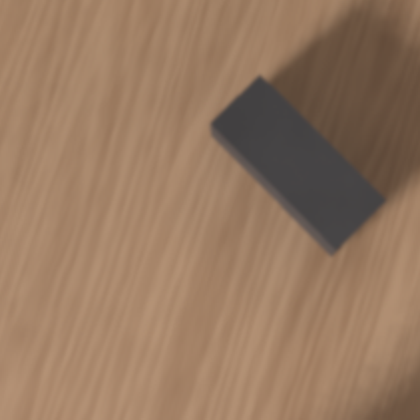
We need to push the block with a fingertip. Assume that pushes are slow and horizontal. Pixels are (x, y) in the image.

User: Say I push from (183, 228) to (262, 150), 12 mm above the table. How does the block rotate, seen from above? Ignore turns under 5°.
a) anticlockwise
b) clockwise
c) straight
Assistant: b
